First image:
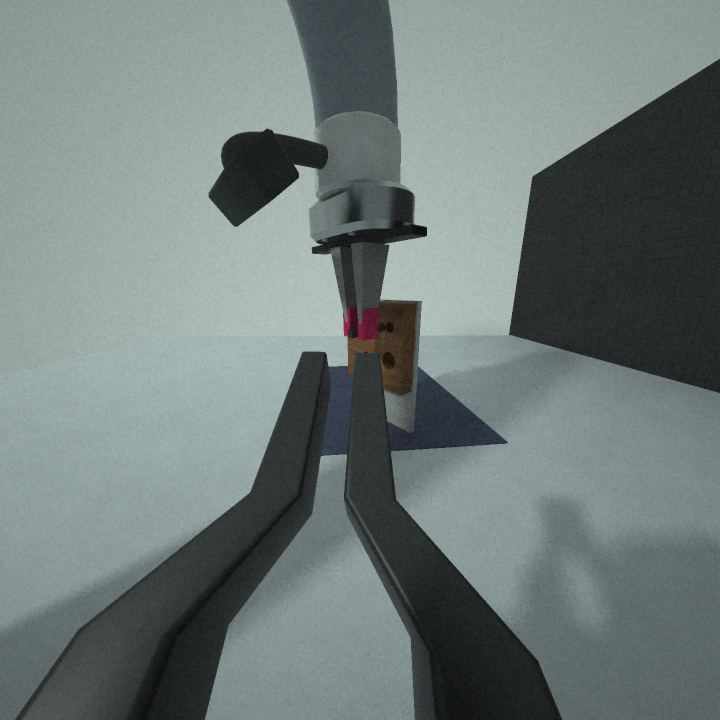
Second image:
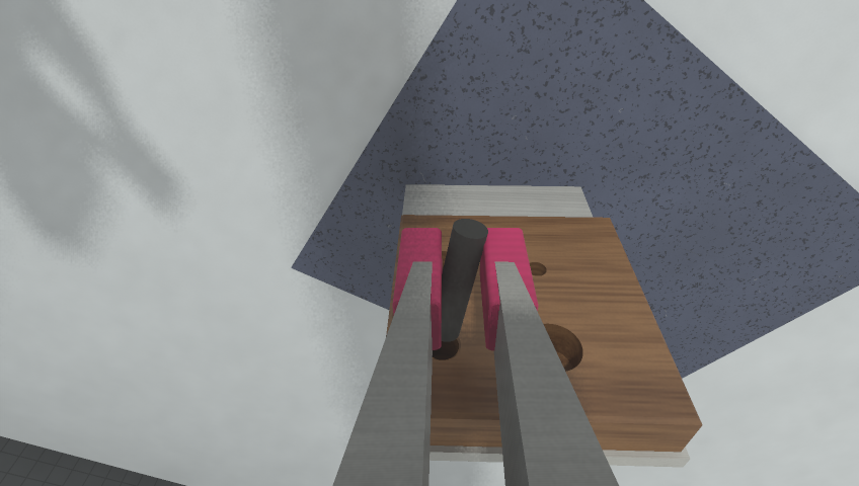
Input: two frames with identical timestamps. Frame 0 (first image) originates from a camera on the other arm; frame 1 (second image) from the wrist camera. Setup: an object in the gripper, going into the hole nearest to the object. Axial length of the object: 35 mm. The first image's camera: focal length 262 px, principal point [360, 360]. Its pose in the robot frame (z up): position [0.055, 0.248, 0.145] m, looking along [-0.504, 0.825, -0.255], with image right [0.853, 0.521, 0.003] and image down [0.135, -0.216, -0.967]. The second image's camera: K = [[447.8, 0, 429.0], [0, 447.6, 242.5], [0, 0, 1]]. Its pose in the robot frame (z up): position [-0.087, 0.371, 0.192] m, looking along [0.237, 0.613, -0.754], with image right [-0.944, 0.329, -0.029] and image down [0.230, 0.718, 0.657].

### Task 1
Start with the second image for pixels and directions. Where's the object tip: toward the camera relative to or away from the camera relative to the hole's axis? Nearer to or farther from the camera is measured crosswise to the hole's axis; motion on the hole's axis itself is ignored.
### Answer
toward

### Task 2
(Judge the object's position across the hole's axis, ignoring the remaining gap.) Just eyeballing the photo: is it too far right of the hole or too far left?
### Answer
It's too far right.

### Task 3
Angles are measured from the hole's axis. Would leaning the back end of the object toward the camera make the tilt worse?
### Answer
No

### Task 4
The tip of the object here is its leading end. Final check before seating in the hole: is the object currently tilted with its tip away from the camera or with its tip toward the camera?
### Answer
It is tilted with its tip 6° toward the camera.

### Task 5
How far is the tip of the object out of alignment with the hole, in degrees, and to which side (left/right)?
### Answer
9 degrees, left

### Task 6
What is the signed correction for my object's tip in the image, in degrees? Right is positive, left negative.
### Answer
9°

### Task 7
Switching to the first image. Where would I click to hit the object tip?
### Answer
[383, 326]

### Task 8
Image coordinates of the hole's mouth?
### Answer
[389, 327]

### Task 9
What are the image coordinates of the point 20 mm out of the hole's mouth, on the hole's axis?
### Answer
[374, 329]

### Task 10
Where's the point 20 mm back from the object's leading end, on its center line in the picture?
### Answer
[364, 330]

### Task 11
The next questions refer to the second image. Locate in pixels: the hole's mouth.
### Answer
[442, 344]

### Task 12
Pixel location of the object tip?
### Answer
[444, 330]

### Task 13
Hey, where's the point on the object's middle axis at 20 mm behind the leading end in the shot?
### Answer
[458, 277]

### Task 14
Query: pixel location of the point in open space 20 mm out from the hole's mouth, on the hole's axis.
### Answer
[443, 299]

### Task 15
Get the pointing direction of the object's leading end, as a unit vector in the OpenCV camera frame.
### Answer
[-0.16, 0.81, 0.57]

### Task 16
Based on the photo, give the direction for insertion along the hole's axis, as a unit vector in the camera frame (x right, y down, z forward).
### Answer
[0.01, 0.75, 0.66]

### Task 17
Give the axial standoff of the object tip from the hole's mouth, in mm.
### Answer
8.0 mm

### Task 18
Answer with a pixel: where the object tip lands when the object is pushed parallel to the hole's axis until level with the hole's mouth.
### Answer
[444, 347]

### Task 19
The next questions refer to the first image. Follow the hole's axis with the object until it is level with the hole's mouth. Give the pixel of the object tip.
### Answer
[388, 326]

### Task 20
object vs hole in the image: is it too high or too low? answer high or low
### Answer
high

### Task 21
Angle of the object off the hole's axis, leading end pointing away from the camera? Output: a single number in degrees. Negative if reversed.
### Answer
-10

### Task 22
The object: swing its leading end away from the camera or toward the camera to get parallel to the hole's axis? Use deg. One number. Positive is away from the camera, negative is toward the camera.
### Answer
+10
